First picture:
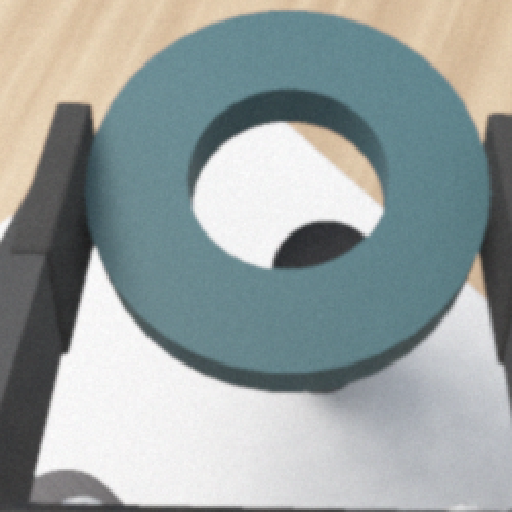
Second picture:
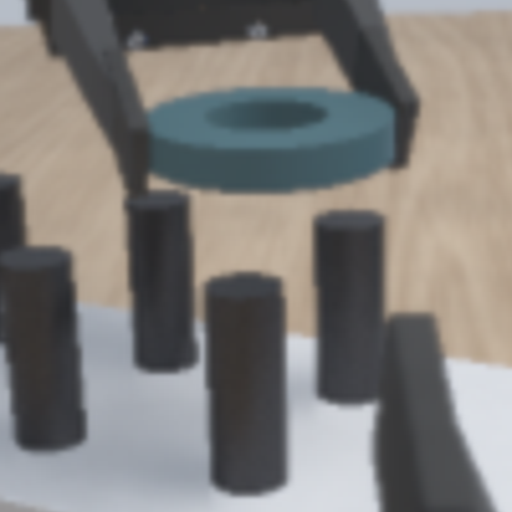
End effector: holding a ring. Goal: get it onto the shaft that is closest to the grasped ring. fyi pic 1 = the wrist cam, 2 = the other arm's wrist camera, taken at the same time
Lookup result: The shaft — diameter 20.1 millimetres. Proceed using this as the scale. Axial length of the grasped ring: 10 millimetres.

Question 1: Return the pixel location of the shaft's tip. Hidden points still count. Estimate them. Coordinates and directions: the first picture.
(327, 272)

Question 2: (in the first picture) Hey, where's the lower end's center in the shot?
(288, 205)

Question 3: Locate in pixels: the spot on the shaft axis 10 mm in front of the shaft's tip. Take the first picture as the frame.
(329, 252)

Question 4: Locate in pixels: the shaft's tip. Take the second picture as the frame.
(243, 284)

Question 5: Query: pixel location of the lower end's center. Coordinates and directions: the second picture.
(267, 158)

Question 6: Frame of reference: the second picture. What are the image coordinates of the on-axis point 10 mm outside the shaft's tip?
(241, 244)

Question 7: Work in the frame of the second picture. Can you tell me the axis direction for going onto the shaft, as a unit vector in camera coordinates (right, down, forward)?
[0.05, 0.93, 0.37]

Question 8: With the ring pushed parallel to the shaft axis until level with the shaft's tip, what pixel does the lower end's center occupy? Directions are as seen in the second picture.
(270, 281)

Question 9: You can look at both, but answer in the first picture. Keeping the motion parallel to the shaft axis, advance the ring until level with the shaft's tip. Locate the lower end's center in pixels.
(288, 271)

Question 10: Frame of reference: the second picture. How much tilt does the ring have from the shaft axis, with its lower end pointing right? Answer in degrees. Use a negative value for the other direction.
-1

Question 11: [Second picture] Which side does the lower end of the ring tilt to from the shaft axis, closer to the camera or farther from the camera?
Farther

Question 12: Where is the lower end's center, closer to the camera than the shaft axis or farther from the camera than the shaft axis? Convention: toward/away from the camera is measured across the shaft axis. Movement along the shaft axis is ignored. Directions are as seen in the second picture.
Farther
